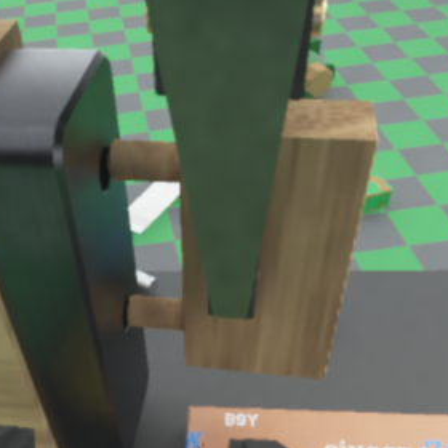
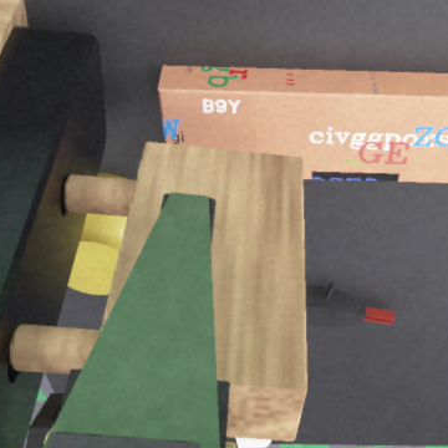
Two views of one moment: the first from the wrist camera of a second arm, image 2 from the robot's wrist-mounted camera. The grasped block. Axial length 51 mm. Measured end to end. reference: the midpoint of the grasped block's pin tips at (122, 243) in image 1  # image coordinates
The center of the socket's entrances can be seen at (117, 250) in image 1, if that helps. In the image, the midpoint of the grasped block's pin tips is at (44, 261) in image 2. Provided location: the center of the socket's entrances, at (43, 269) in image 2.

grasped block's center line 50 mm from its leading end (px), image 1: (342, 258)
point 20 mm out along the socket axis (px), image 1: (203, 256)
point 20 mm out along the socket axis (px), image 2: (144, 277)
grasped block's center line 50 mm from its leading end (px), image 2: (296, 283)
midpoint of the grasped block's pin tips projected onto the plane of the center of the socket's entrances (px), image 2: (41, 261)
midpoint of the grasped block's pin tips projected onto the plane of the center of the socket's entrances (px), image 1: (119, 243)
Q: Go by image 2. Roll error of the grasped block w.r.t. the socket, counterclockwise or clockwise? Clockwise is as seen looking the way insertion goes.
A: clockwise
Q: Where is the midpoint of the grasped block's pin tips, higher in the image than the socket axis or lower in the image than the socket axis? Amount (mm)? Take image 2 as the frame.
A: higher, 1.5 mm
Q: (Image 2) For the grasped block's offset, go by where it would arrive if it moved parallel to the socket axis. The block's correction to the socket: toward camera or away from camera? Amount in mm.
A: Away from camera, 1.9 mm.
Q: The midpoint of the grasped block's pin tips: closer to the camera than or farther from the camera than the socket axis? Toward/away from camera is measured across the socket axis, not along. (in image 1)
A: farther
